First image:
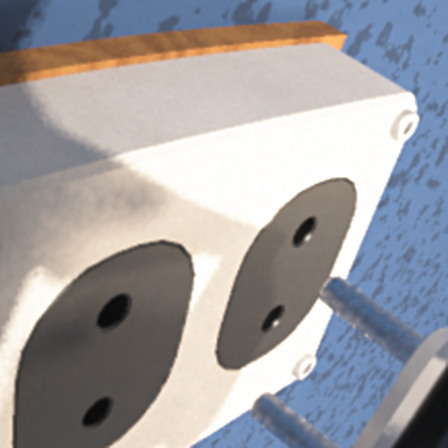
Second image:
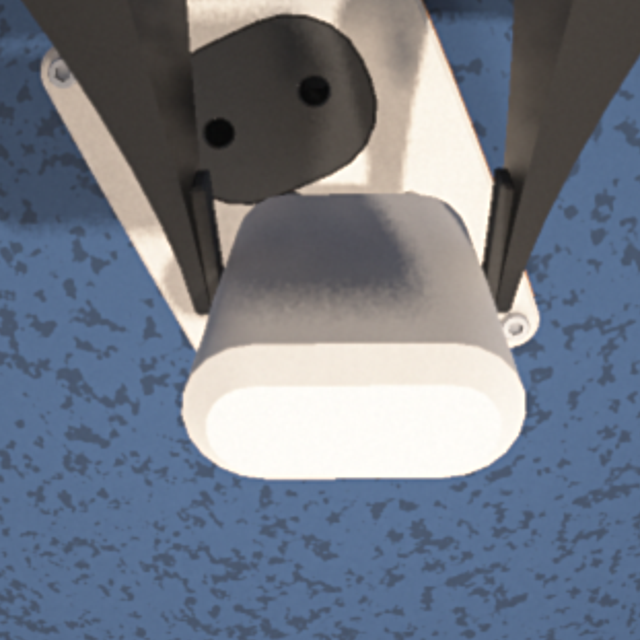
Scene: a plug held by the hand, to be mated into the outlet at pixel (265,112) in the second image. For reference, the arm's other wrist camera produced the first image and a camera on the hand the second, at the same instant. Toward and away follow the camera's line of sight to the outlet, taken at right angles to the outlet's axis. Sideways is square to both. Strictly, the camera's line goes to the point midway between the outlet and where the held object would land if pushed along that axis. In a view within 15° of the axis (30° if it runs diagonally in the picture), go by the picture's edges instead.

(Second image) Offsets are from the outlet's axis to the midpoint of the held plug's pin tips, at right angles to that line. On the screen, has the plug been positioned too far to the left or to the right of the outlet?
It has been positioned too far to the right.
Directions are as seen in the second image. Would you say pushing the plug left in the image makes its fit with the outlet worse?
No
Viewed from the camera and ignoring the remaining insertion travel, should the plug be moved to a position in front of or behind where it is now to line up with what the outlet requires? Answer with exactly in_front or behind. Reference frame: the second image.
in_front
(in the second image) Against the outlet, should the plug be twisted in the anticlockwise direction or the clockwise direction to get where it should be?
anticlockwise
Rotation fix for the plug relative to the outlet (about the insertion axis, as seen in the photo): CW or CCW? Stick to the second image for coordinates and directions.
CCW
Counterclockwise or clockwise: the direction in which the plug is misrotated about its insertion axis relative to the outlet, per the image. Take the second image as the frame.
clockwise
